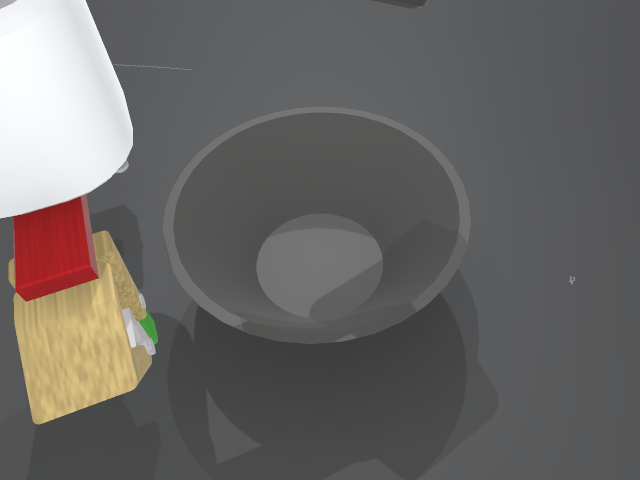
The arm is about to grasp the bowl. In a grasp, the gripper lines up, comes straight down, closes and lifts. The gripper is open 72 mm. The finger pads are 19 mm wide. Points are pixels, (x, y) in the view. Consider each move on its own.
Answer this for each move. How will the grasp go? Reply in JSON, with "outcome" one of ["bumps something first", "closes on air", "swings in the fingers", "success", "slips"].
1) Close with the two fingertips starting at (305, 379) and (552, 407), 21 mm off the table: {"outcome": "bumps something first"}
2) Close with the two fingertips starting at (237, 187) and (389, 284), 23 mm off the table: {"outcome": "bumps something first"}
